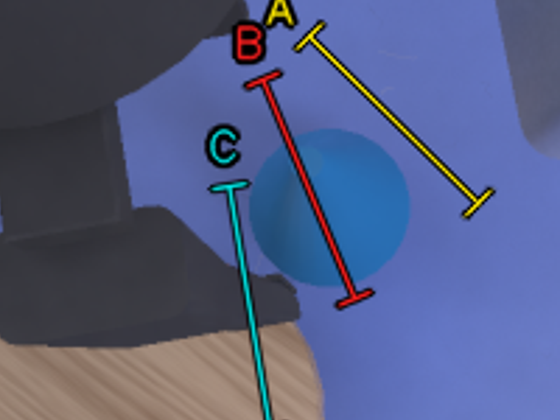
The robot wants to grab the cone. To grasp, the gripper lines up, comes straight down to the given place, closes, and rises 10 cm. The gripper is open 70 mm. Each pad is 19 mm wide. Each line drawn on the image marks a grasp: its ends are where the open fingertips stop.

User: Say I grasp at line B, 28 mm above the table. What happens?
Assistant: It's held firmly, and lifts cleanly.
